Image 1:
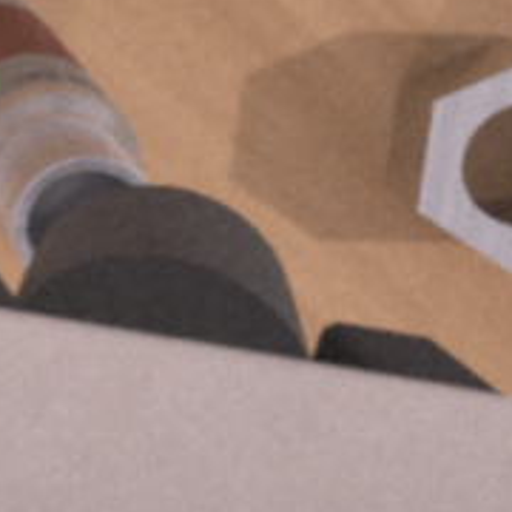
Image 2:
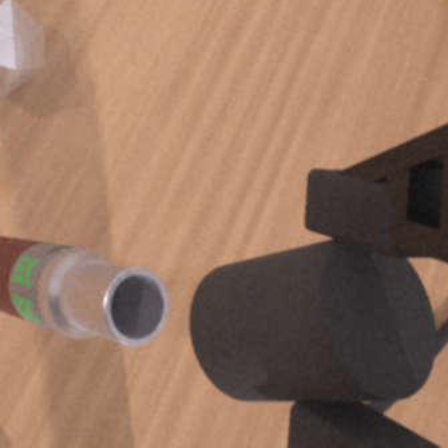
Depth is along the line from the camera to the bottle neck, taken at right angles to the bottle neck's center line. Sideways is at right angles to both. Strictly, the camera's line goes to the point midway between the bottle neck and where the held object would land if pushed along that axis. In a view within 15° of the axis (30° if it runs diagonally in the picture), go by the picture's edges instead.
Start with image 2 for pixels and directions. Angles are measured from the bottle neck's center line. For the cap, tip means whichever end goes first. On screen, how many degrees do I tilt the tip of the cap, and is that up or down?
13°, up
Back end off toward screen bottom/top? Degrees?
Toward screen top, 13°
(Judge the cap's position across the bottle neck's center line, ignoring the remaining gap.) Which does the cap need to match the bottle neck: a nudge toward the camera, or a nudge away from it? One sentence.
It needs a nudge toward the camera.
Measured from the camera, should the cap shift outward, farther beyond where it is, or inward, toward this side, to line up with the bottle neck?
Inward
